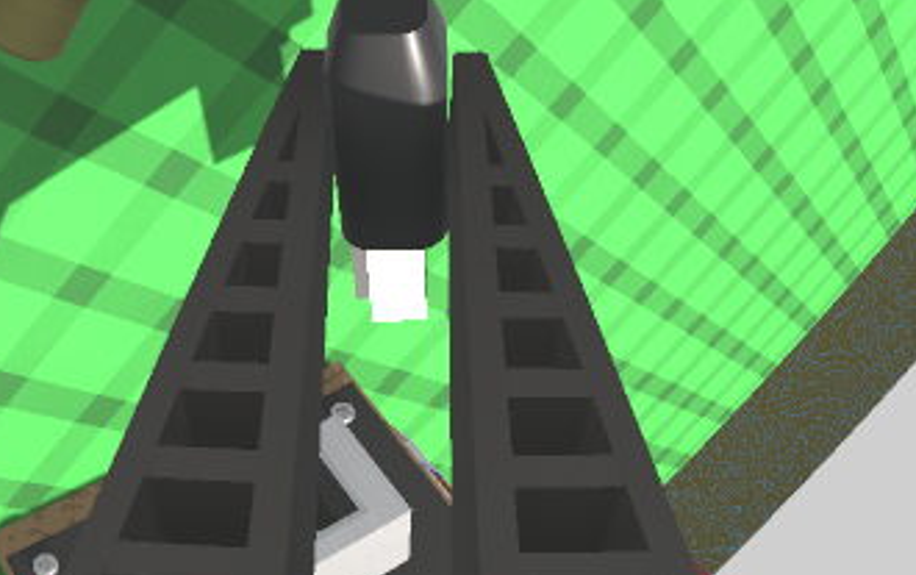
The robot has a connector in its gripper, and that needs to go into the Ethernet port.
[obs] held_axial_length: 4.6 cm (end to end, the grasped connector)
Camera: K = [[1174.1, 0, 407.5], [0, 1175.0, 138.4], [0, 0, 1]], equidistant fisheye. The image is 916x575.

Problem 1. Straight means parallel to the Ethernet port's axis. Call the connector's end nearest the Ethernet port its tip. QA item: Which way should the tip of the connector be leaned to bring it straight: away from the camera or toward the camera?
The tip should be leaned 2° toward the camera.

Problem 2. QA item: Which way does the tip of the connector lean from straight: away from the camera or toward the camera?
The tip leans 2° away from the camera.

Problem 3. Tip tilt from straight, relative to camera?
2° away from the camera.

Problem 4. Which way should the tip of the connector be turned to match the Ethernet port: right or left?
Left

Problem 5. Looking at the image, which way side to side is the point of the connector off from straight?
Right

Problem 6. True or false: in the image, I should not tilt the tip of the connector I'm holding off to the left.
False

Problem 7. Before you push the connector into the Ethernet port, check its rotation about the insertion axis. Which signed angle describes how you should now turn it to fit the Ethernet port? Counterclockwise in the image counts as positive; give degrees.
+35°

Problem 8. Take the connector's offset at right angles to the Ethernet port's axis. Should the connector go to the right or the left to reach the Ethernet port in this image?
The left

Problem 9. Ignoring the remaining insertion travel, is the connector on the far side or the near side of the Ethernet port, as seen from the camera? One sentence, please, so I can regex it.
It is on the far side.

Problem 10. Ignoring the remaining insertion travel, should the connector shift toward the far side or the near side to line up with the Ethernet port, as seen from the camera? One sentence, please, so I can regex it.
It should shift toward the near side.

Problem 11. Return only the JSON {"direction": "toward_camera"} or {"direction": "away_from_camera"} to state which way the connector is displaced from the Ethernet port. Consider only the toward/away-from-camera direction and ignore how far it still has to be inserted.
{"direction": "away_from_camera"}
